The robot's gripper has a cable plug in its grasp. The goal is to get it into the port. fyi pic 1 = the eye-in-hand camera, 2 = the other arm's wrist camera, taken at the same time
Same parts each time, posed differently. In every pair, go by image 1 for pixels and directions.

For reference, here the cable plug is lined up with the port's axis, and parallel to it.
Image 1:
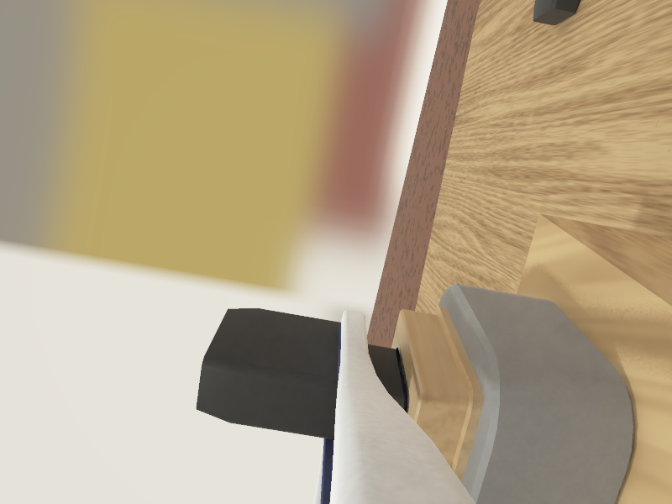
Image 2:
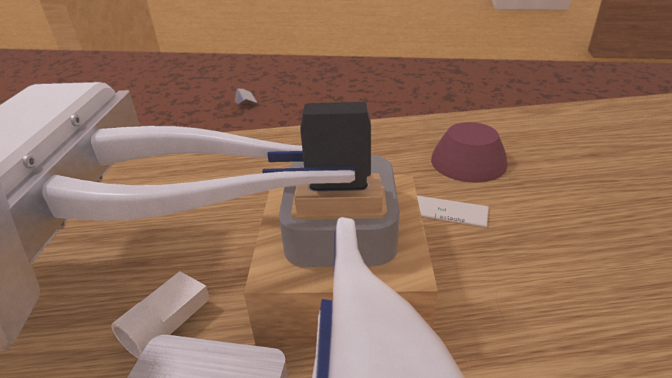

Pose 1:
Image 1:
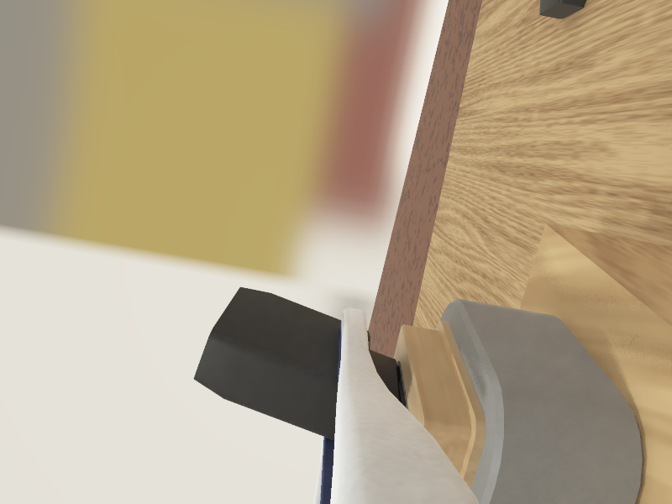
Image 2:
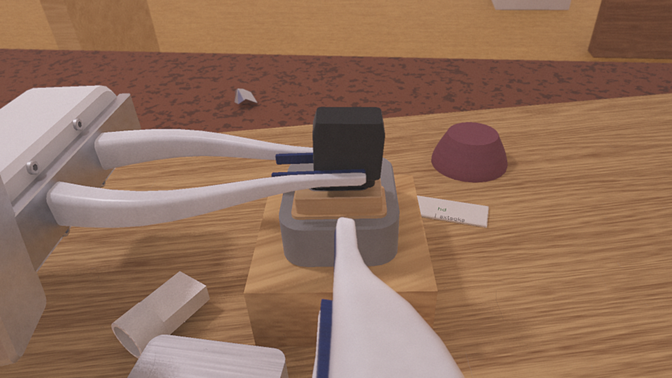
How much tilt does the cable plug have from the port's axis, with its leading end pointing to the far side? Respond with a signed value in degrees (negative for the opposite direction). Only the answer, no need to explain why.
3

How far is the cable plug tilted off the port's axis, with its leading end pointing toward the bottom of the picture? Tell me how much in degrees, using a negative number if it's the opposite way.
11

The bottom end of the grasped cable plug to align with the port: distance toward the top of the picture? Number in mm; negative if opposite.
-1.8

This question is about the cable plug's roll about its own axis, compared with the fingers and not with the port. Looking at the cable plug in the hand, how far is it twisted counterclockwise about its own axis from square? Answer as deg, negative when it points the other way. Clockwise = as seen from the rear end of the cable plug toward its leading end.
0

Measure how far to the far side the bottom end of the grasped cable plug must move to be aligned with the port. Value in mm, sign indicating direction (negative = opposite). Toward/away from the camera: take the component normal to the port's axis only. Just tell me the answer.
-2.8

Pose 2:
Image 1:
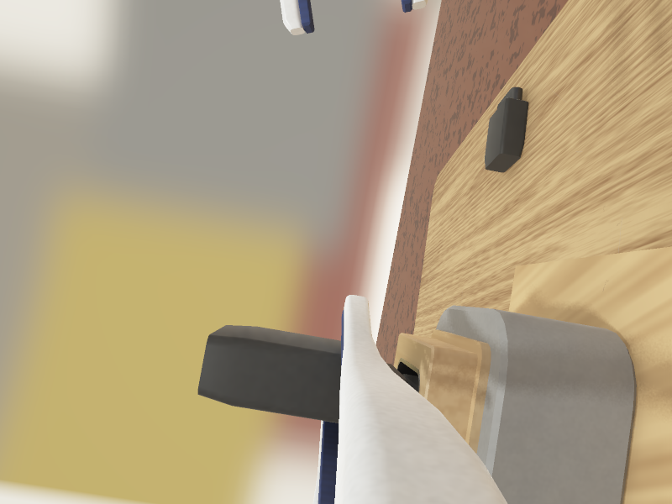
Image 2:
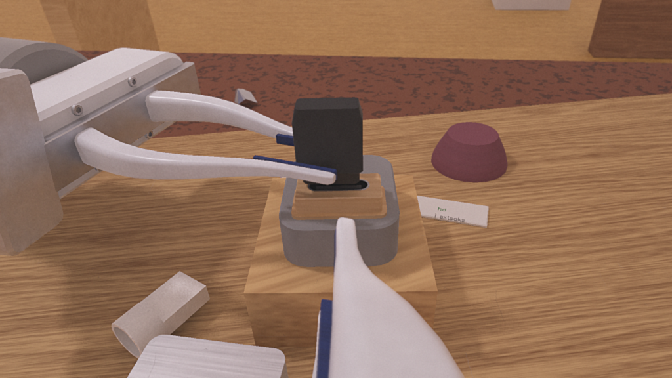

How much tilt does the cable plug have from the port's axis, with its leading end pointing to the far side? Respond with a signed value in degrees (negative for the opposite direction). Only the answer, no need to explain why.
0

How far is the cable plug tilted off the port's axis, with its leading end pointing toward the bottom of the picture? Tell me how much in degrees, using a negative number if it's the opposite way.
0

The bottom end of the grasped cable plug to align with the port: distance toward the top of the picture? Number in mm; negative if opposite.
0.8

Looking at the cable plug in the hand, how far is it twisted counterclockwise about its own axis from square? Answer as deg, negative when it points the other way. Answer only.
19

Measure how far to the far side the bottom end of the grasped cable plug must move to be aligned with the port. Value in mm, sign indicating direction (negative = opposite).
2.9
